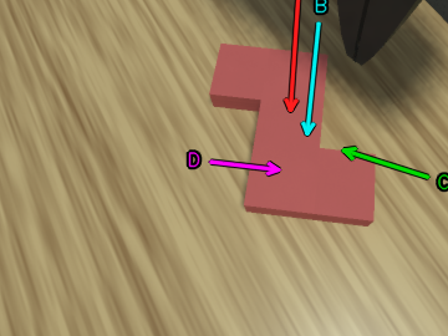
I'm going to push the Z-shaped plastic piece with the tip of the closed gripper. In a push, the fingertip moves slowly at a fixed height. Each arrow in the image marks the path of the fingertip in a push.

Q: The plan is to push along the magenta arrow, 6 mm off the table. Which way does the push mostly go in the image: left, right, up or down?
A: right

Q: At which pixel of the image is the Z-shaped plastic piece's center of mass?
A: (289, 128)

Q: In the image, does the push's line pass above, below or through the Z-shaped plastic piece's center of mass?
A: Below it

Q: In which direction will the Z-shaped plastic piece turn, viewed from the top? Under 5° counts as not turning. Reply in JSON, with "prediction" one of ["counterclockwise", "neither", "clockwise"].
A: {"prediction": "counterclockwise"}
